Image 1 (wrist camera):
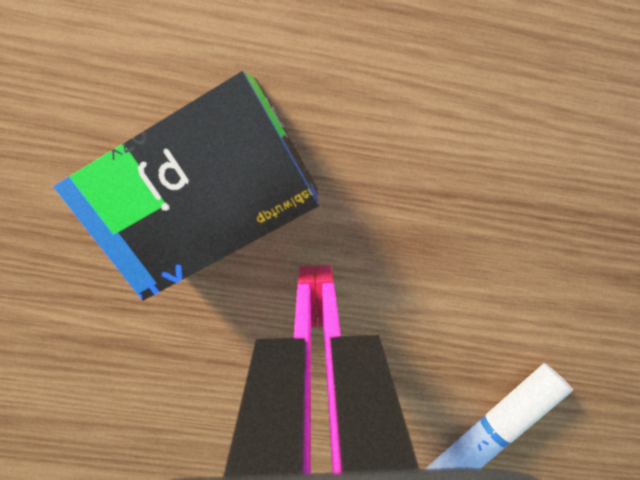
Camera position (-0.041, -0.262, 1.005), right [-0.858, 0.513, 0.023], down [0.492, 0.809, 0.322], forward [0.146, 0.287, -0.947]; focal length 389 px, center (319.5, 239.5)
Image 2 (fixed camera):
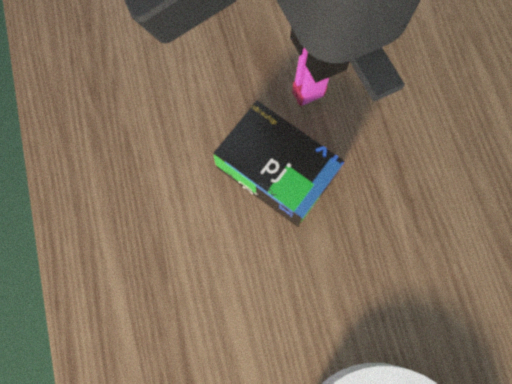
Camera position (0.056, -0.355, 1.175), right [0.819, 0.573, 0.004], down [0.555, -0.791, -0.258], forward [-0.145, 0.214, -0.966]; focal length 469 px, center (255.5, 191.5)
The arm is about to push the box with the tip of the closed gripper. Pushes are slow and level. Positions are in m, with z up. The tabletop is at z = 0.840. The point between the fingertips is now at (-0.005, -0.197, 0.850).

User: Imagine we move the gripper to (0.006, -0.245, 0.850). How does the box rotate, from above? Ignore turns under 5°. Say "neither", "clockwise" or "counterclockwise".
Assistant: neither
